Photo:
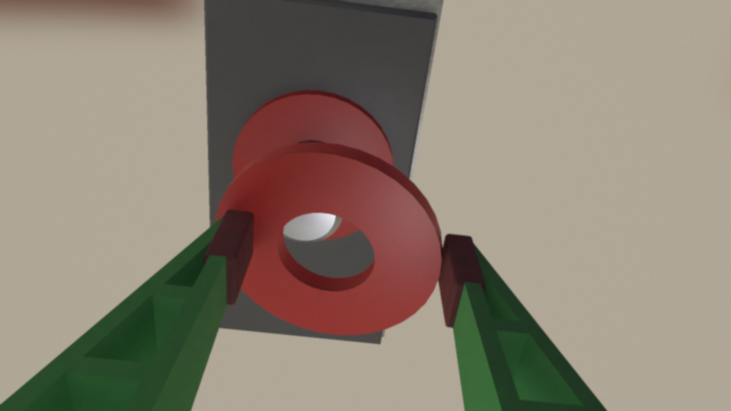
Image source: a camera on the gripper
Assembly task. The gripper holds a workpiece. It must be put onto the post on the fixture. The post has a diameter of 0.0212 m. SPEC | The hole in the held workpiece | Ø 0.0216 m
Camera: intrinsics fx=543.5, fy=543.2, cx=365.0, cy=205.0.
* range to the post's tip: 14.6 cm

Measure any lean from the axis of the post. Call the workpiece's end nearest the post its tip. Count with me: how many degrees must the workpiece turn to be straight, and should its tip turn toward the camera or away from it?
7 degrees, away from the camera.

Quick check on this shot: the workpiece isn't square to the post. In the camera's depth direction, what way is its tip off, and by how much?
Toward the camera, 7°
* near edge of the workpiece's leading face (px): (348, 145)
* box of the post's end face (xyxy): [271, 185, 335, 240]
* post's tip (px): (303, 213)
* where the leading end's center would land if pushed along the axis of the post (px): (337, 191)
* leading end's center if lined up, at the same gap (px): (291, 265)
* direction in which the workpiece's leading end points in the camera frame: [0.17, -0.55, 0.82]
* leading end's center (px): (330, 241)
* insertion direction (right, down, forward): [0.02, -0.48, 0.88]

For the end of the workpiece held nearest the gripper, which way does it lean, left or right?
left

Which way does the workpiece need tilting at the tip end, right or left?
Left
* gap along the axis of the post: 23.9 mm

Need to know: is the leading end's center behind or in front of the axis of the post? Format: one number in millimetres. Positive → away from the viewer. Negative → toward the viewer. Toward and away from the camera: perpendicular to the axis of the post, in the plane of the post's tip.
-8.4

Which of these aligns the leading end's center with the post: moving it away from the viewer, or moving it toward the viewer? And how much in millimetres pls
away, 8.4 mm
